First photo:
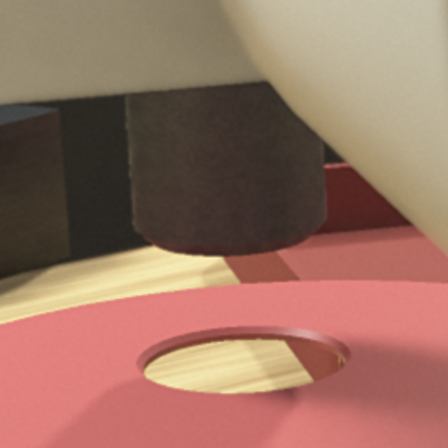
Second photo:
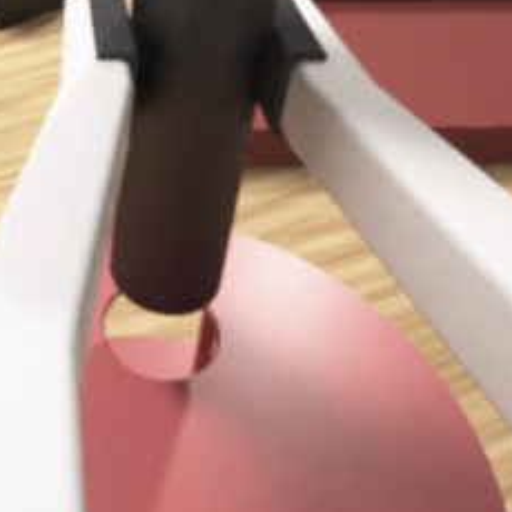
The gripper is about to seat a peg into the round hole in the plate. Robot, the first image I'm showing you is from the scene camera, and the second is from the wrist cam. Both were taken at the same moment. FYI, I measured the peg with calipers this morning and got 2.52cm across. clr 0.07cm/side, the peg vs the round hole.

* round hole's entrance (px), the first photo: (242, 357)
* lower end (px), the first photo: (230, 235)
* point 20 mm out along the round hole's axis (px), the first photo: (233, 210)
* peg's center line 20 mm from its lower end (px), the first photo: (221, 86)
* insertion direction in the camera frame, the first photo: [0.08, 0.98, 0.16]
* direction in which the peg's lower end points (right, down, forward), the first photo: [0.08, 0.98, 0.16]
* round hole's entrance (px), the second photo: (160, 327)
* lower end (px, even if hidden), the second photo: (164, 275)
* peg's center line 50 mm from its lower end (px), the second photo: (188, 98)
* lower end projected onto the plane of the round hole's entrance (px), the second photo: (157, 322)
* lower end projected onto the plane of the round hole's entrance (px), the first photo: (238, 355)

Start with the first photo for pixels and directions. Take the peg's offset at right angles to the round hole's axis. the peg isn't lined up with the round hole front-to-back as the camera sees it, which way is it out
back, away from the camera

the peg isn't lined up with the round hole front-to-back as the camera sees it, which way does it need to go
forward, toward the camera

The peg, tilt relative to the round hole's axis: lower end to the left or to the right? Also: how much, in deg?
0°

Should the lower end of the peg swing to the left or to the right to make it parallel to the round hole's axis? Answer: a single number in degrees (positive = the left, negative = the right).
0

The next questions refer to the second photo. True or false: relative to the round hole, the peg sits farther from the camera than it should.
True
